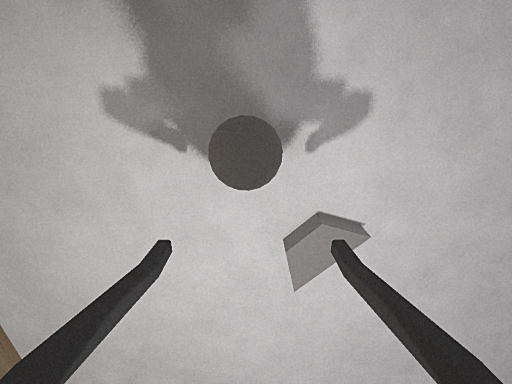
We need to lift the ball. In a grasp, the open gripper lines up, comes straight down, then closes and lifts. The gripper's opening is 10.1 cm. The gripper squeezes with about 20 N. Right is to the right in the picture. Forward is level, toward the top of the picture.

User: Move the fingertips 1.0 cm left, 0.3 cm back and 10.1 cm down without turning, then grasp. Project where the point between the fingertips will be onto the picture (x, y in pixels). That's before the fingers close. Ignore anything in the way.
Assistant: [242, 193]

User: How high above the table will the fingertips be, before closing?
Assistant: 4.8 cm

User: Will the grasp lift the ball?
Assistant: No.

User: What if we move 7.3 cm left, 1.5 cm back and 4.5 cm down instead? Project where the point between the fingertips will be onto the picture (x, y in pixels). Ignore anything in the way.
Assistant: [163, 232]

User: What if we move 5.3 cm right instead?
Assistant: [335, 245]

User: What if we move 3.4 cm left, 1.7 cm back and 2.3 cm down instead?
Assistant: [206, 248]

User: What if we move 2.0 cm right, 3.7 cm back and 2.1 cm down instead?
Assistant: [278, 271]
